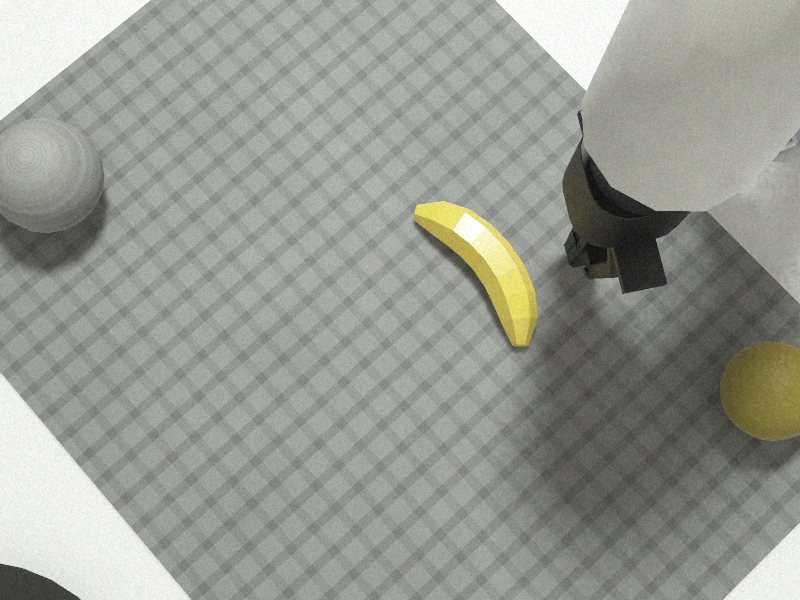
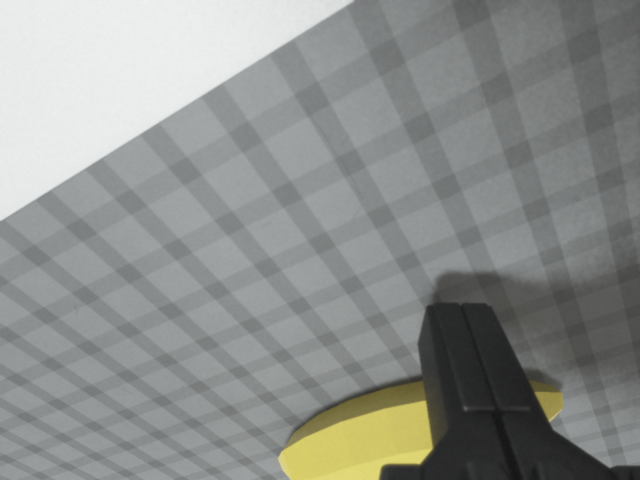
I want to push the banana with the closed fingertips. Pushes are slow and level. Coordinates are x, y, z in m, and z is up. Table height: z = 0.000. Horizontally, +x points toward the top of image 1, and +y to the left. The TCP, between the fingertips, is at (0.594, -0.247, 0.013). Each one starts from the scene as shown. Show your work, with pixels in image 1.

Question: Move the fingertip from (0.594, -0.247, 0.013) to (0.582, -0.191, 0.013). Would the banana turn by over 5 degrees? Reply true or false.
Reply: Center of mass: (486, 261)
Path: (581, 251) to (487, 270)
Looking along the push, its line passes 0.006 m left of the center of mass.
Pushing on the left turns it clockwise.
Answer: true

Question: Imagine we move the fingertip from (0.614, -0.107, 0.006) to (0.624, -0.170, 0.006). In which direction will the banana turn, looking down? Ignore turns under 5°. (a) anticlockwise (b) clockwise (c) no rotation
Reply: Center of mass: (486, 261)
Path: (348, 221) to (452, 205)
Looking along the push, its line passes 0.039 m left of the center of mass.
Pushing on the left turns it clockwise.
Answer: b
